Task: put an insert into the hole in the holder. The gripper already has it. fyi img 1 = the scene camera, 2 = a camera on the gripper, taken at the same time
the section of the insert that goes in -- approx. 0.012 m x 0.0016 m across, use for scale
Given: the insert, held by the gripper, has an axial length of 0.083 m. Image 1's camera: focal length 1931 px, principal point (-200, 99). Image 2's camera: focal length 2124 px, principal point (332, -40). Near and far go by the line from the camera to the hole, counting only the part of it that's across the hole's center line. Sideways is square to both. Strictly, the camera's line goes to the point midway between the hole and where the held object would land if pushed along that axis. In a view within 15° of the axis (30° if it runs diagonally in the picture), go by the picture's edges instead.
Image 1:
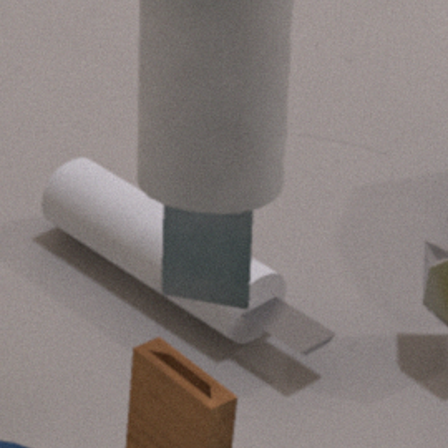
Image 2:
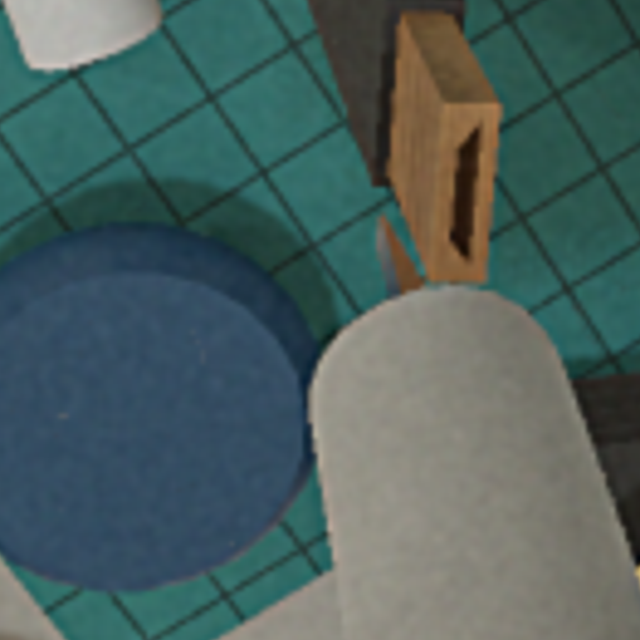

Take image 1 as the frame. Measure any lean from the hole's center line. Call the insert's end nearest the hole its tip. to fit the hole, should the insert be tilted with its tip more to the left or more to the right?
left

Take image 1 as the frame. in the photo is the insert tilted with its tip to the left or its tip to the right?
right

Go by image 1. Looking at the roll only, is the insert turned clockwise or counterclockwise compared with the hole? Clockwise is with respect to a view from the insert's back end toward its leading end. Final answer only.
counterclockwise

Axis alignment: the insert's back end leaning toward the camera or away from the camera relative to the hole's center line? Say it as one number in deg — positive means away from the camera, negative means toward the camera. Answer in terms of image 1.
4

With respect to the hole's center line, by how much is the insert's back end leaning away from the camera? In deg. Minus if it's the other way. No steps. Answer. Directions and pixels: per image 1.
4

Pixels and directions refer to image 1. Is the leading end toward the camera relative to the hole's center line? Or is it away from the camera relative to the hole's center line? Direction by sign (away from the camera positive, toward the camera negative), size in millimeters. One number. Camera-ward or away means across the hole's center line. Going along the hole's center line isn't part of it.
6.3

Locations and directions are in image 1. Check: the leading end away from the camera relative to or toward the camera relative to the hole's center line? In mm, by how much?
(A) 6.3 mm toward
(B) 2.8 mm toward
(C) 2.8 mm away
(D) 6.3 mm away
D

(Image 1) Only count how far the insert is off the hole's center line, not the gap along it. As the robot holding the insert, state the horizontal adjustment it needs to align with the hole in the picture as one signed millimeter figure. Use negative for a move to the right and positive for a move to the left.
+2.0 mm

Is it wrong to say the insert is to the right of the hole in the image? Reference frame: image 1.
No
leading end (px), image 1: (206, 299)
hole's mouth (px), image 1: (184, 371)
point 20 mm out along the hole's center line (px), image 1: (195, 249)
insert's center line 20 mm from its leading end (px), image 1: (210, 167)
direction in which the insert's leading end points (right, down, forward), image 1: [0.06, 0.91, 0.42]
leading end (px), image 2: (406, 270)
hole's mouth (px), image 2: (464, 194)
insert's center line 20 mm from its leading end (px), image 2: (444, 417)
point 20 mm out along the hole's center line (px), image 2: (514, 303)
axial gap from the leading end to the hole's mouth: 7.8 mm
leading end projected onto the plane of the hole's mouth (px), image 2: (392, 229)
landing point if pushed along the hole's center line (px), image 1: (201, 345)

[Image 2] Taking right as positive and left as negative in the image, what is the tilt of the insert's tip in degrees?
3°

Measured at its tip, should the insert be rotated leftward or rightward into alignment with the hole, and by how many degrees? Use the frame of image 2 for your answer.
Leftward, 3°

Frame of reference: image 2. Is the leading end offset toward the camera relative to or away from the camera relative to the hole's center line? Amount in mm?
0.4 mm away

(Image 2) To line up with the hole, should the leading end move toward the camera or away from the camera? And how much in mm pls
0.4 mm toward
